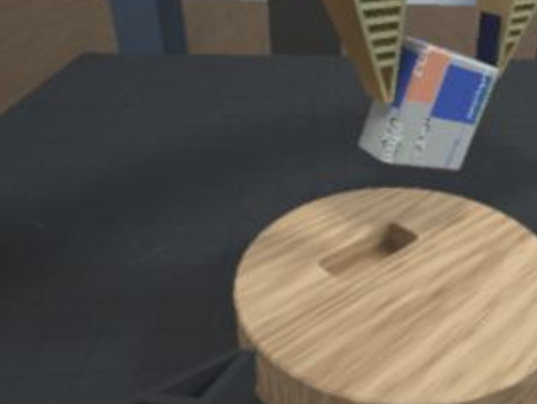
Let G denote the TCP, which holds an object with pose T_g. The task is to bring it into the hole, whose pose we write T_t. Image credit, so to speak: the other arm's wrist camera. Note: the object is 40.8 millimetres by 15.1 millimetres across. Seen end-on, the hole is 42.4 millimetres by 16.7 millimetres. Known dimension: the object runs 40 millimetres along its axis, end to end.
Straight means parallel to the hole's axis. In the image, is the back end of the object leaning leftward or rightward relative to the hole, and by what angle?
Rightward, 17°

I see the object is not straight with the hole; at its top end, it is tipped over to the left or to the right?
It is tipped to the right.

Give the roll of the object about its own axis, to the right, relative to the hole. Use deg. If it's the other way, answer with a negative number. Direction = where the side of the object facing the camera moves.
-8

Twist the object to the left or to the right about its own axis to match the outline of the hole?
right

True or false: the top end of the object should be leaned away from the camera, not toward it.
False

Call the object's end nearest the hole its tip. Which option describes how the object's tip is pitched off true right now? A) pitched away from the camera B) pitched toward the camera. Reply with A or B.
B

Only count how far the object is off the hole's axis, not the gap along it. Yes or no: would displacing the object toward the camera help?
No

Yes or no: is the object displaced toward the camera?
Yes
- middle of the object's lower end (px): (410, 158)
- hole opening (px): (370, 249)
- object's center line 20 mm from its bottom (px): (430, 106)
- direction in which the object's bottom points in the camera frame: [-0.35, 0.90, 0.25]
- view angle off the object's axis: 76°
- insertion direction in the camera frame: [-0.06, 0.89, 0.46]
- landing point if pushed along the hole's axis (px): (404, 254)
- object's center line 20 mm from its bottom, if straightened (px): (413, 106)
